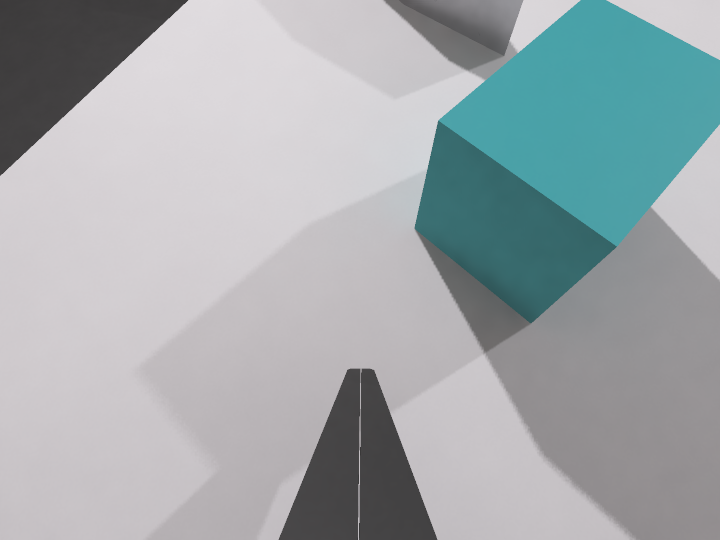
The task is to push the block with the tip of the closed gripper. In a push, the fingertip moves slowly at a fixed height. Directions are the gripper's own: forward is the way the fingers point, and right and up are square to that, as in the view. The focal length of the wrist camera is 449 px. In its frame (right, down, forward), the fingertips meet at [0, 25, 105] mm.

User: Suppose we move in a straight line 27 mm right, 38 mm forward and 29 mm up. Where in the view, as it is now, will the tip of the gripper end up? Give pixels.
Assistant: [458, 204]

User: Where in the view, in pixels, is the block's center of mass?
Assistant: [559, 165]

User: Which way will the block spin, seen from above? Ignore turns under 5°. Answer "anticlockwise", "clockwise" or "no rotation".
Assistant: clockwise
